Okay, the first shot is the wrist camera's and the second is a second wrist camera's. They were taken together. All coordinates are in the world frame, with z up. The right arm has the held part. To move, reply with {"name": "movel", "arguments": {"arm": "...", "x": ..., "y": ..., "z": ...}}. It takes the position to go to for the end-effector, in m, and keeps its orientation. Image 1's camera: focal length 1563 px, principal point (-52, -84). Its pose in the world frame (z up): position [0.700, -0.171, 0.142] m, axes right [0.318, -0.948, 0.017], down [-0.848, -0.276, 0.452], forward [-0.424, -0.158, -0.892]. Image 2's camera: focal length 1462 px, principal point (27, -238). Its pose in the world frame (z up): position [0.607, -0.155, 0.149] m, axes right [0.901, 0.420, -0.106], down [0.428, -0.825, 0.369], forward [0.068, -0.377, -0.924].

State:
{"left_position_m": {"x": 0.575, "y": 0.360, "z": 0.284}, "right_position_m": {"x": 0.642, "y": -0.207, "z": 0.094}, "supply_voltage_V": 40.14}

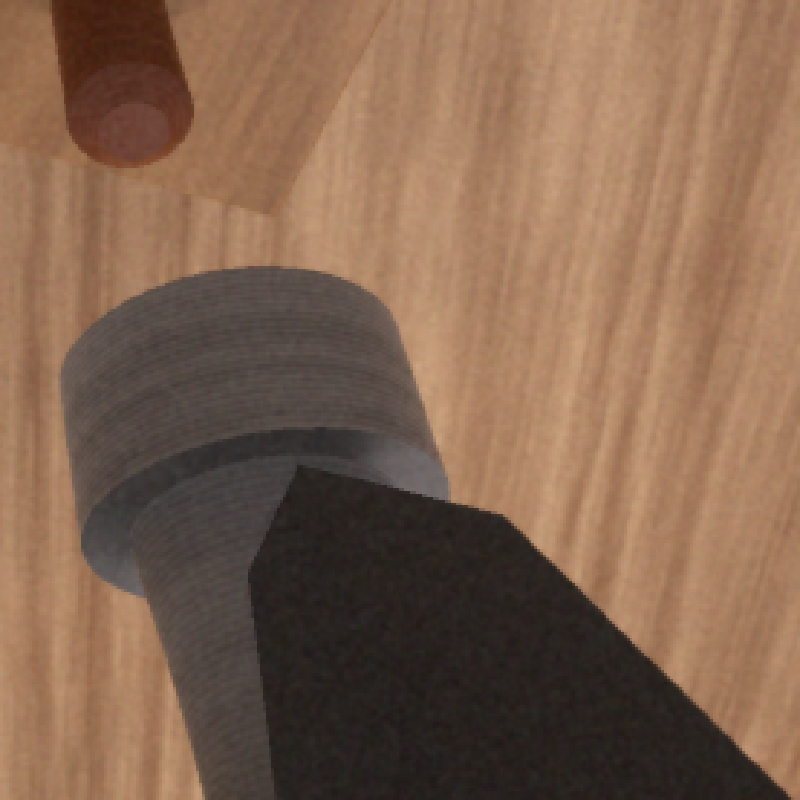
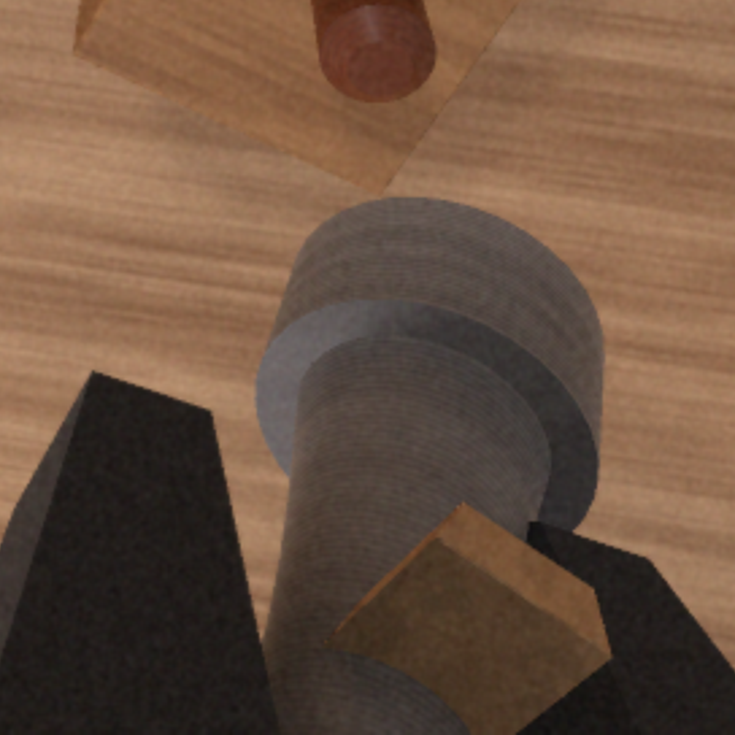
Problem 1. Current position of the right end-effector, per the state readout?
{"x": 0.642, "y": -0.207, "z": 0.094}

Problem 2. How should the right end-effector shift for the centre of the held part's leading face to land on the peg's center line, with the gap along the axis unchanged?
{"name": "movel", "arguments": {"arm": "right", "x": 0.640, "y": -0.205, "z": 0.094}}
